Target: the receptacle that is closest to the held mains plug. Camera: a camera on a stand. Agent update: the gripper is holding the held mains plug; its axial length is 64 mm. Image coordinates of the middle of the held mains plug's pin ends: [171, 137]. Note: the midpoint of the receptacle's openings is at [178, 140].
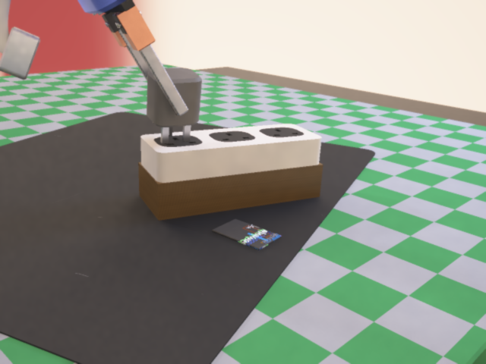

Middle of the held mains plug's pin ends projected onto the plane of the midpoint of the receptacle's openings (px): [171, 139]
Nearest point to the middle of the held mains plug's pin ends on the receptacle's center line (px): [178, 138]
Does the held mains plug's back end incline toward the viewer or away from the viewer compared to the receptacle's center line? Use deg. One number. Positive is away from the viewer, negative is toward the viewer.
-9
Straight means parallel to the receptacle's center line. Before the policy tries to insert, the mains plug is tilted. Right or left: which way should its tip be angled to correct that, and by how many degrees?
Right, 3 degrees
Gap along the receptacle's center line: 2.0 mm
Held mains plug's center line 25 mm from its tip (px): [172, 113]
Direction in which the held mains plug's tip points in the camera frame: [-0.11, 0.87, 0.49]
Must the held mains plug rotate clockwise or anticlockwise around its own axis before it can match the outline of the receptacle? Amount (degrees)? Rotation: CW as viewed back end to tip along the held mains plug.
3° clockwise
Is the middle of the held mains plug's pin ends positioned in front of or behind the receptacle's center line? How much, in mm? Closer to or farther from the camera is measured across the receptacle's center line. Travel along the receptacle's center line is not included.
Can't tell exactly from this view: probably between 9.0 mm in front and 6.0 mm behind. A closer look or another angle would help.
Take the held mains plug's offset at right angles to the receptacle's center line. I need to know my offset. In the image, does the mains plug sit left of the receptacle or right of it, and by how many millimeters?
Left of it, 6.2 mm
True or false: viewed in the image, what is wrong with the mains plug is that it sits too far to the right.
False
